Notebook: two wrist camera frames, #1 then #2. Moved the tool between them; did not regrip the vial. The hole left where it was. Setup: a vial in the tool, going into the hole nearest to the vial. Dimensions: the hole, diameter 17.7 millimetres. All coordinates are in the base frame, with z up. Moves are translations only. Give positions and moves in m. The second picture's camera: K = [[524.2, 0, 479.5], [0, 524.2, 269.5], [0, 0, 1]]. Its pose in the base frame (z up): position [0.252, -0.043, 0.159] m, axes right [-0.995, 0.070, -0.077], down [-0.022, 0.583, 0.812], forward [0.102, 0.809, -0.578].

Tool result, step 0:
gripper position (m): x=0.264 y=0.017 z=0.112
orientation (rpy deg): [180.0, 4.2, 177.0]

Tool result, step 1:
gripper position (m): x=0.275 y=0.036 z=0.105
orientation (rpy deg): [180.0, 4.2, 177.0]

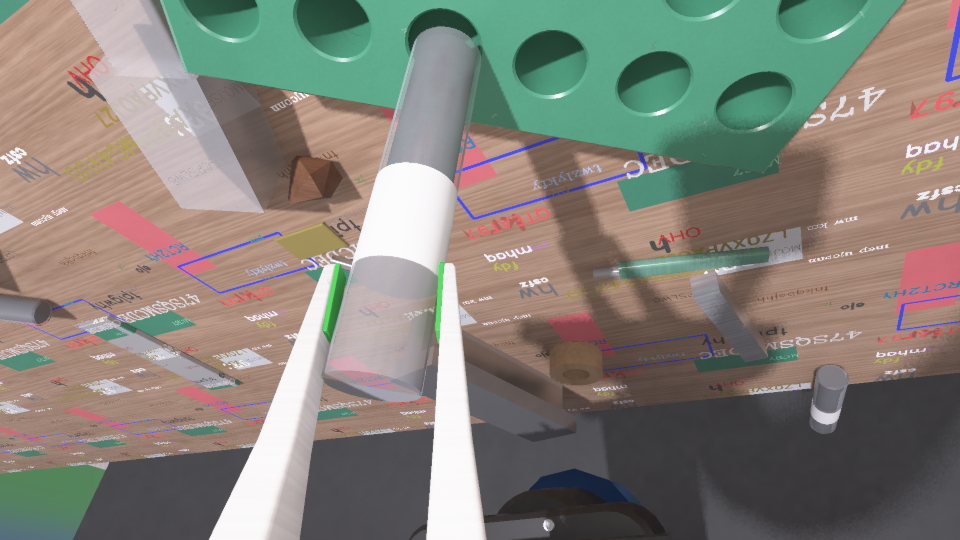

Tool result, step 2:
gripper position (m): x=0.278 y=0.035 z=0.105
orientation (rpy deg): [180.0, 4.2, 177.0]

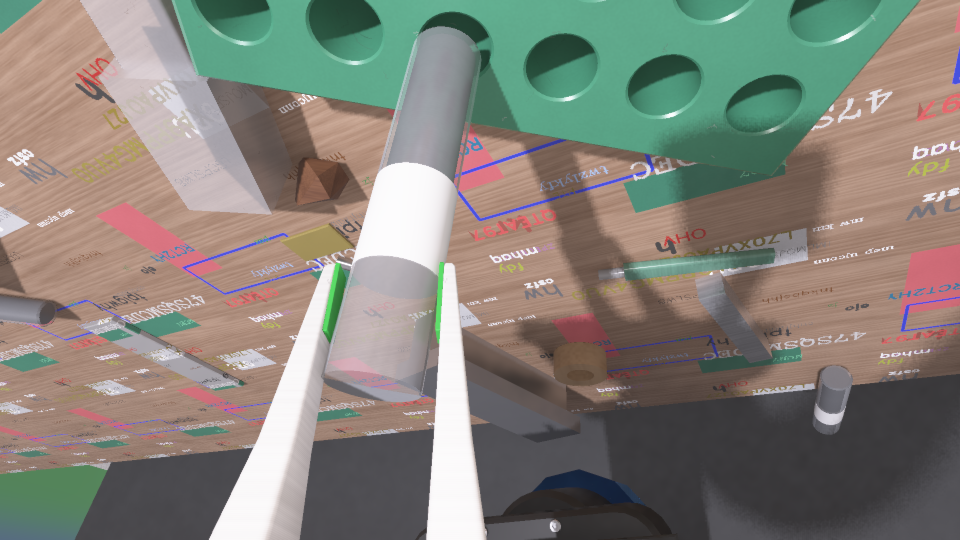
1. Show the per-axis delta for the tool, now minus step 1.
x=0.003 y=-0.001 z=0.000

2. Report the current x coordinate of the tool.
0.278
